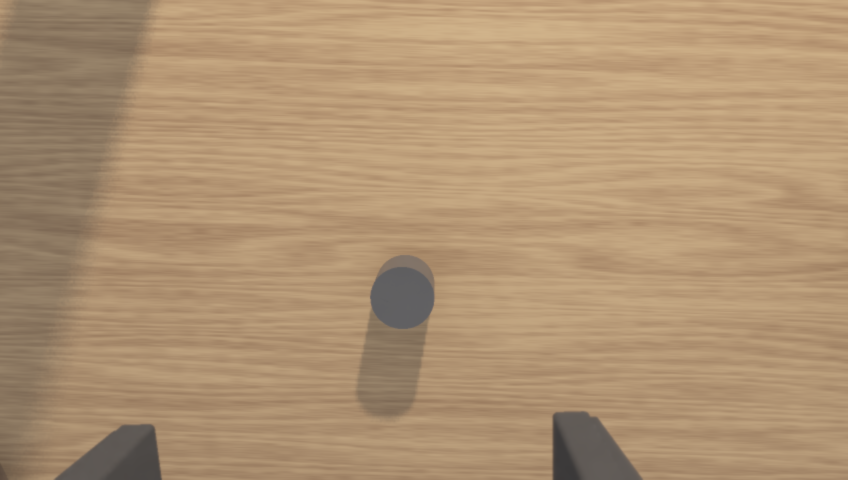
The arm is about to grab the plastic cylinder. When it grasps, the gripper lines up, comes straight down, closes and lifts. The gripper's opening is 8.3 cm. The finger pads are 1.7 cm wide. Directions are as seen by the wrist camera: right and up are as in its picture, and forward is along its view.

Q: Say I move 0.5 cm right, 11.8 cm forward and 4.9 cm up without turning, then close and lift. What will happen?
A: The fingers miss it, and close on air.

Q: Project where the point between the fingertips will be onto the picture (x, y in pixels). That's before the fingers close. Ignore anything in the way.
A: (401, 233)

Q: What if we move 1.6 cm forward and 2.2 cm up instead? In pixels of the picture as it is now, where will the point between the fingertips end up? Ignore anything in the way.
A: (362, 341)

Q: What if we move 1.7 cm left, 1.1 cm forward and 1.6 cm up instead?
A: (285, 371)
